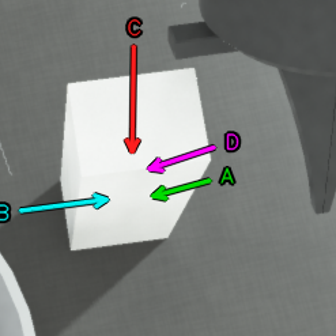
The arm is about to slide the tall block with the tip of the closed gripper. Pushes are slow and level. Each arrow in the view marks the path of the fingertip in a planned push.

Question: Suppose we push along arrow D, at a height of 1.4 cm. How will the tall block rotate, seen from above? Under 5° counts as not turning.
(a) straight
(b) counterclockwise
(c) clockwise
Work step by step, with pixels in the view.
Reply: The push goes from (213, 147) to (150, 168).
In the view, it goes mostly left.
The center of mass is at (124, 171). Projected to the push's height, it's at (116, 200).
The push's line passes above the center of mass.
Pushing left, above the center of mass, turns it counterclockwise.
Answer: b
